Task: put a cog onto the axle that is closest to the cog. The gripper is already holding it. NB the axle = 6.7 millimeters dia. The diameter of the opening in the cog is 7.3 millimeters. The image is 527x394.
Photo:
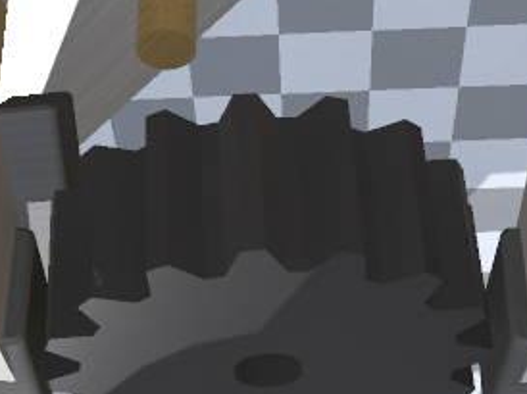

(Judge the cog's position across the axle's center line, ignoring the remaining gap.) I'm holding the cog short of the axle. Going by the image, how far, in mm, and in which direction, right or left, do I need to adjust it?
10.4 mm, left
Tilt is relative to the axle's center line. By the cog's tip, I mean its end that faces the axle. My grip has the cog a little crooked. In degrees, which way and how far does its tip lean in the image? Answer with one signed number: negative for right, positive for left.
2°
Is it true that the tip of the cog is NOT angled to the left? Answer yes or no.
no
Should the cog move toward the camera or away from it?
toward
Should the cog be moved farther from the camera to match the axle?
No
